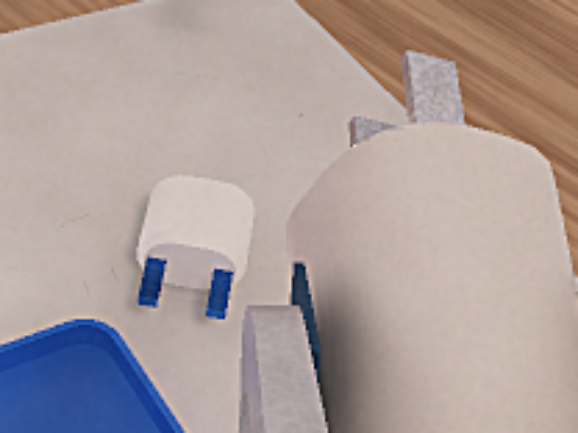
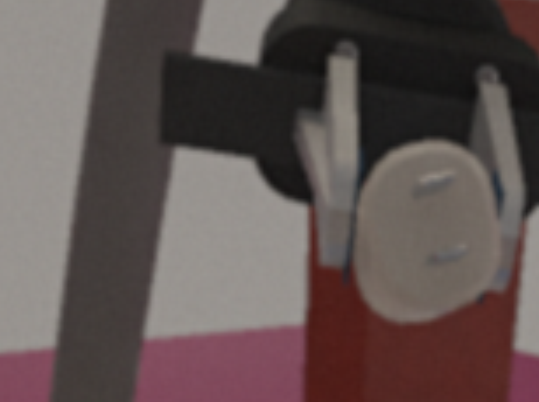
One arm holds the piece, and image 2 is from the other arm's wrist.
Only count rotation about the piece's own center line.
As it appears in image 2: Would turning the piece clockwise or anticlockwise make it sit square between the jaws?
Clockwise

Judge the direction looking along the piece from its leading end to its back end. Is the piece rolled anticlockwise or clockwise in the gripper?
Anticlockwise
